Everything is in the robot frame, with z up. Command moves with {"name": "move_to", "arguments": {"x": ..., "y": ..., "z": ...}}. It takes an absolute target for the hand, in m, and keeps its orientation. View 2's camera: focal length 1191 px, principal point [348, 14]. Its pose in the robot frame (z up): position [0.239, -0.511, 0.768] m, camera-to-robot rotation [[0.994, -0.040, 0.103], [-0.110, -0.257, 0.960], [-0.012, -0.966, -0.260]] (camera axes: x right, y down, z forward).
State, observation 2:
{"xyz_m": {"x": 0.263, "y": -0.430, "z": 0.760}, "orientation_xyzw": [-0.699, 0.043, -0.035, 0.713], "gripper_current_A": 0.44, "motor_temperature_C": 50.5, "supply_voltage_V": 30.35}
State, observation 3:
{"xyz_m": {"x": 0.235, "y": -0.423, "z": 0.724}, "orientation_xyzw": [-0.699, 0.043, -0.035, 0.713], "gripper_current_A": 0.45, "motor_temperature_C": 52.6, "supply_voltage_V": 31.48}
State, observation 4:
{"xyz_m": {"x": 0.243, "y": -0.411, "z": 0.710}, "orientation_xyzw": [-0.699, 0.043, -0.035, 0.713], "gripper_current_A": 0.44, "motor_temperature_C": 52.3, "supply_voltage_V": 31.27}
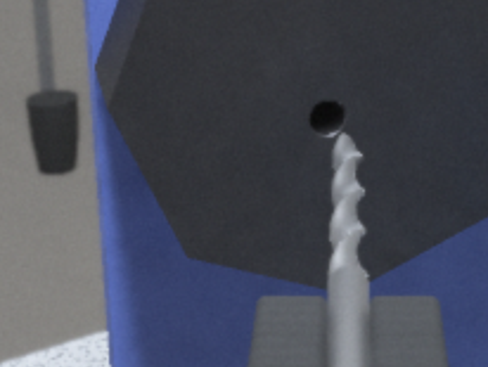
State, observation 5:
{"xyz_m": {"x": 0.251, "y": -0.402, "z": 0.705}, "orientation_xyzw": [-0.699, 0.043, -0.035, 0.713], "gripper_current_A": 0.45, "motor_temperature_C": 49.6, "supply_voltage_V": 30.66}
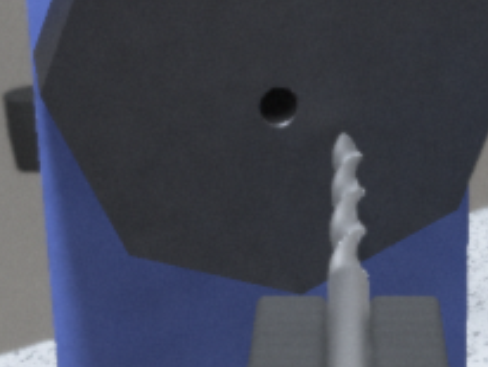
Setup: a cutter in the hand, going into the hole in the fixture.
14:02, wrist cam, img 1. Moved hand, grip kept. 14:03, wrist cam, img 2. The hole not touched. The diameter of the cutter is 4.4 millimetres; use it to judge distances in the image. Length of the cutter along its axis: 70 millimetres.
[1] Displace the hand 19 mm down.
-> {"name": "move_to", "arguments": {"x": 0.251, "y": -0.402, "z": 0.686}}
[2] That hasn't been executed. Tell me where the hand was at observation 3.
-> {"x": 0.235, "y": -0.423, "z": 0.724}
